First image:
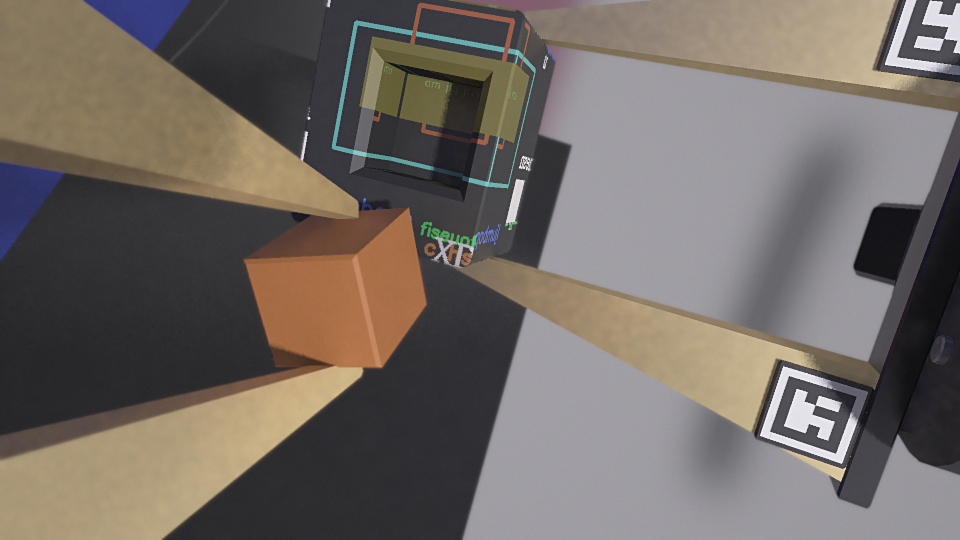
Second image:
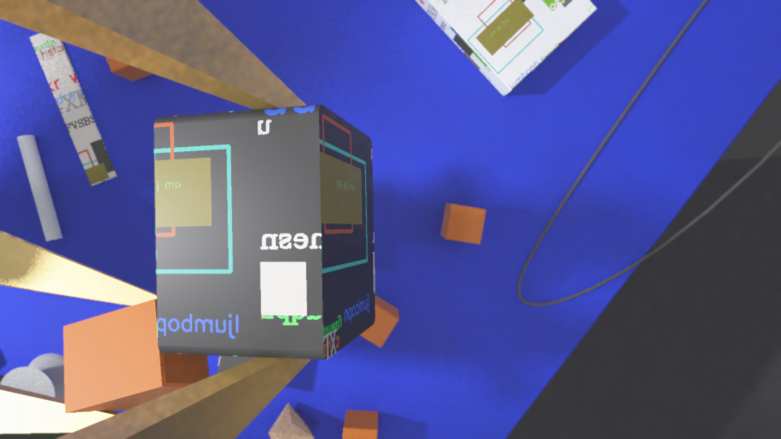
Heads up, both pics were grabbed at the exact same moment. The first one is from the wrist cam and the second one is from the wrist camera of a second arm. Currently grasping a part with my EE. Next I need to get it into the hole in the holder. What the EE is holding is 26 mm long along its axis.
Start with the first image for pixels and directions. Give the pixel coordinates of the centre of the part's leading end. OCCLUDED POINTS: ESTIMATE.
(371, 258)
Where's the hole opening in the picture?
(418, 124)
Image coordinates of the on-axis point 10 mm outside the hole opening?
(398, 118)
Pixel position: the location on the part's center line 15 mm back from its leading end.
(339, 288)
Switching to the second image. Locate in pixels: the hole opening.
(200, 231)
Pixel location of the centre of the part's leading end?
(186, 344)
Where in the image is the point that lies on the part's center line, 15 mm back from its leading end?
(132, 359)
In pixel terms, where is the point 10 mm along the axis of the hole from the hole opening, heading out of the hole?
(164, 232)
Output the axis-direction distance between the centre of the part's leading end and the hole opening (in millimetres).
6
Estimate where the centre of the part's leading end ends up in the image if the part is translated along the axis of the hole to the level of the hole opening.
(206, 344)
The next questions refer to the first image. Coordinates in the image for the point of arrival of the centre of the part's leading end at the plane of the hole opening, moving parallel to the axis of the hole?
(383, 256)
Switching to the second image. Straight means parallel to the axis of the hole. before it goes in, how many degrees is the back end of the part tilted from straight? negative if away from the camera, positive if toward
+4°
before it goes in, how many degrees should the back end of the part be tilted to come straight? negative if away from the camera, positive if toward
-4°
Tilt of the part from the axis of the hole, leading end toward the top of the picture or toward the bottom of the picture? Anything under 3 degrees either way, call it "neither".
Up
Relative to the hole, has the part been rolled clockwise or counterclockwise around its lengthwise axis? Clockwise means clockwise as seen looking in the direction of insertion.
Counterclockwise
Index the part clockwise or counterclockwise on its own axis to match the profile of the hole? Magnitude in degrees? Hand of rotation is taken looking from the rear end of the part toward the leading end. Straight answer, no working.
17 degrees clockwise
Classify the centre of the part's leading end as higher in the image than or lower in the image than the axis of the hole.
Lower
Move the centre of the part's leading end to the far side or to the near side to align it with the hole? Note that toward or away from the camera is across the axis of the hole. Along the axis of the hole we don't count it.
Near side
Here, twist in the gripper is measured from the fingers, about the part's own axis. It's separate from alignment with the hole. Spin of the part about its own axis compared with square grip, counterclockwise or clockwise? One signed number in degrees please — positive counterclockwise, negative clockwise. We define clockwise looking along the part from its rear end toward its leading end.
0
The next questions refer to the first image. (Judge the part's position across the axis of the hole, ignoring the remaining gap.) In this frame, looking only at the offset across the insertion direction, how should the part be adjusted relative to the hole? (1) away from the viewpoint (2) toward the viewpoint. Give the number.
2
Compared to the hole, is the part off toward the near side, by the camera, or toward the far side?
Toward the far side, 7 mm.
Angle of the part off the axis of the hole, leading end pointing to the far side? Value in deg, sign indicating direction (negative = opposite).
2
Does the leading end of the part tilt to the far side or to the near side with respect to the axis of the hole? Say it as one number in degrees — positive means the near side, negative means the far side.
-2
